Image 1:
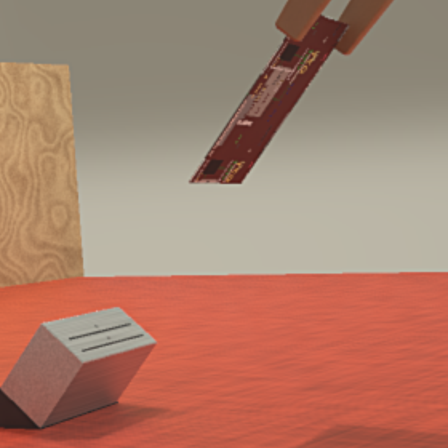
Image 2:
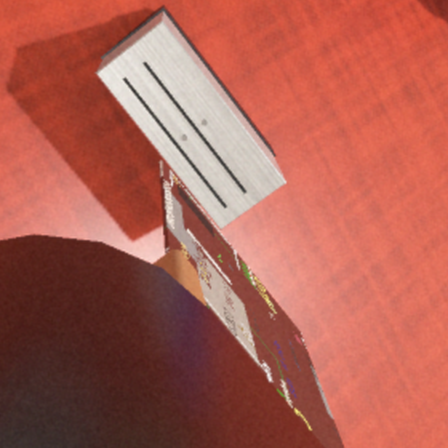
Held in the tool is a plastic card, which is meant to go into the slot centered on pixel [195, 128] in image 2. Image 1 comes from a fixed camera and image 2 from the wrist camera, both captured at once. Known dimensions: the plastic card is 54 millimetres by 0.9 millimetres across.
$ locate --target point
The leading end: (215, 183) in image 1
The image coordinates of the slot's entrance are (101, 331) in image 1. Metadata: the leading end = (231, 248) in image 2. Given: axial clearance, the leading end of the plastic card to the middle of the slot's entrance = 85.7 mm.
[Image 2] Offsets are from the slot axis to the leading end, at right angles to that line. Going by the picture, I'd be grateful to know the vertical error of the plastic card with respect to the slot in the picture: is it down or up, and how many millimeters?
Down, 11 mm

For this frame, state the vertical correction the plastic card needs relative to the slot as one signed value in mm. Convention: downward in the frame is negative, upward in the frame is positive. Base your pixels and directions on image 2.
+11 mm

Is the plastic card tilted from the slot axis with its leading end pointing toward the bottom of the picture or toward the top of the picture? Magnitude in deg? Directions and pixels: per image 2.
1° up

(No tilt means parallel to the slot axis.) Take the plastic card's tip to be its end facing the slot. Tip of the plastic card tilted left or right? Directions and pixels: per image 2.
Left

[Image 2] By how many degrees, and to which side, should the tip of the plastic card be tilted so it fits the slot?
2° to the right
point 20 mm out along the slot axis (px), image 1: (123, 297)
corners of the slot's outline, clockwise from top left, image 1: (69, 337), (128, 323), (130, 325), (71, 339)
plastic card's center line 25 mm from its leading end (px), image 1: (247, 136)
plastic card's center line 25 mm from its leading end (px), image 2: (243, 292)
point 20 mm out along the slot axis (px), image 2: (197, 142)
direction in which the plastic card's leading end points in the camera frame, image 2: [0.00, -0.30, 0.96]
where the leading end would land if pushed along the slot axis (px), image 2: (213, 160)
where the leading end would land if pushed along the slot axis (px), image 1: (117, 330)
